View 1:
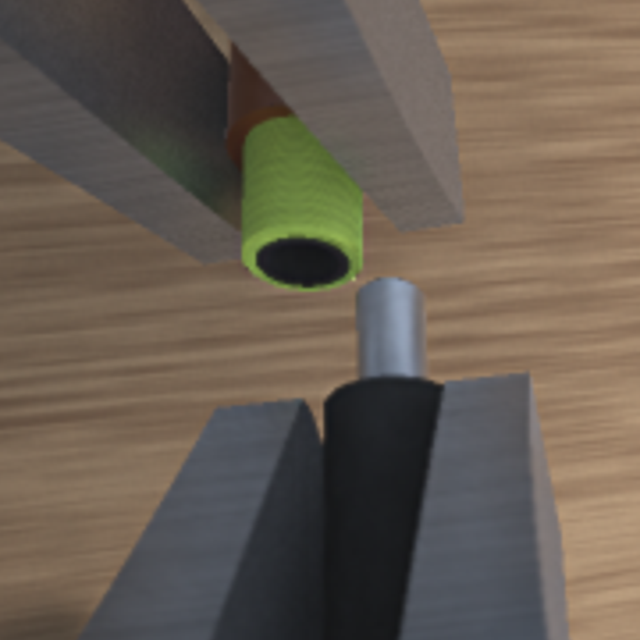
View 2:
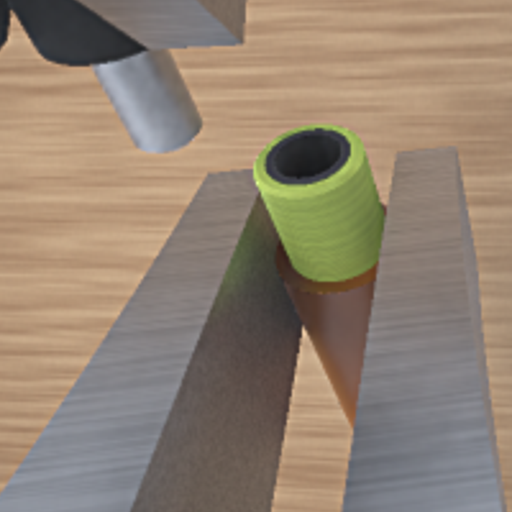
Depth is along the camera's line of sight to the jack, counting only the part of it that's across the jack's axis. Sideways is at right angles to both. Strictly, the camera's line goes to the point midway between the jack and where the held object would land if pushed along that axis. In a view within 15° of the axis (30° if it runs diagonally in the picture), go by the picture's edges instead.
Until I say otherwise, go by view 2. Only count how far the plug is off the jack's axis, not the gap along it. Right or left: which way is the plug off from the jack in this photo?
It's off to the left.
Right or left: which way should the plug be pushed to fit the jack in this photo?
It should be pushed to the right.
